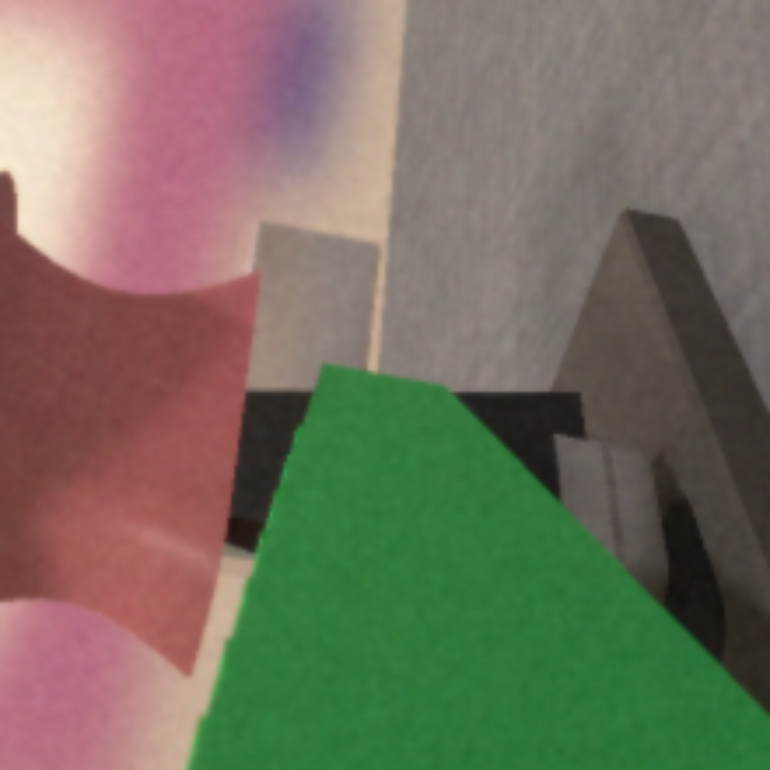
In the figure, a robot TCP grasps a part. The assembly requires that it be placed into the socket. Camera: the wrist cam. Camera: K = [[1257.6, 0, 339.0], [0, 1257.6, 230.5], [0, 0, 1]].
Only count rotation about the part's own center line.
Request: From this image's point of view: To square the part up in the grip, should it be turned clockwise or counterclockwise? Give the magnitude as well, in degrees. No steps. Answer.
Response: counterclockwise, 12°
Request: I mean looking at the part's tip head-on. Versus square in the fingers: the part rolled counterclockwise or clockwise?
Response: counterclockwise
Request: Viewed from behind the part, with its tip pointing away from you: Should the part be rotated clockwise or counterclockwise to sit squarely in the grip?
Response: counterclockwise
